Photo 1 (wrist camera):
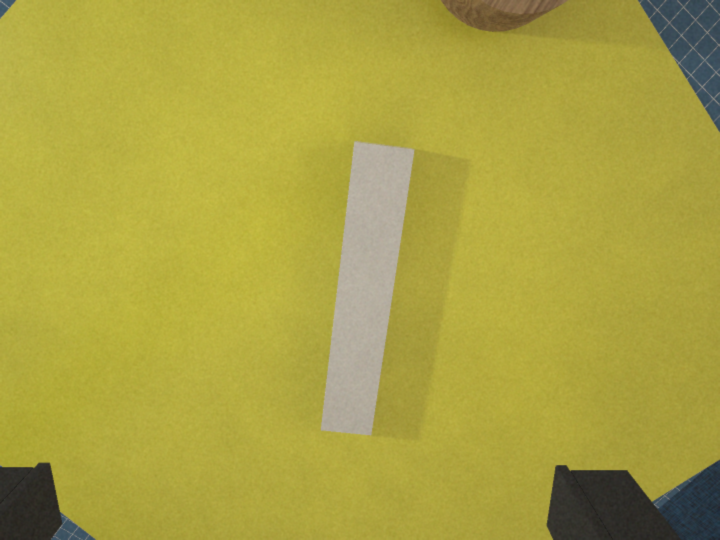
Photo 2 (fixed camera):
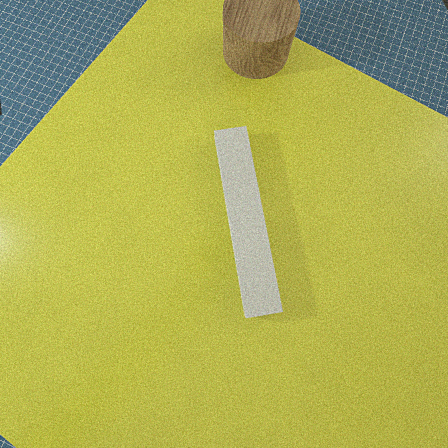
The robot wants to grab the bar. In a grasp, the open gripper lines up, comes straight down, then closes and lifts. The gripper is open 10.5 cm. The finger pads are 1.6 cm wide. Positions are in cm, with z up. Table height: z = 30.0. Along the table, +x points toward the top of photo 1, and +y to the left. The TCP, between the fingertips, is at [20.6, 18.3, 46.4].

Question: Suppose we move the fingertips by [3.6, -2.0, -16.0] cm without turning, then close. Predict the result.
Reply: It's held firmly, and lifts cleanly.

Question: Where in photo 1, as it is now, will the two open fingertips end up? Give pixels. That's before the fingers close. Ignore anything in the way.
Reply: [269, 203] and [476, 205]

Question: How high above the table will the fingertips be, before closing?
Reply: 0.4 cm
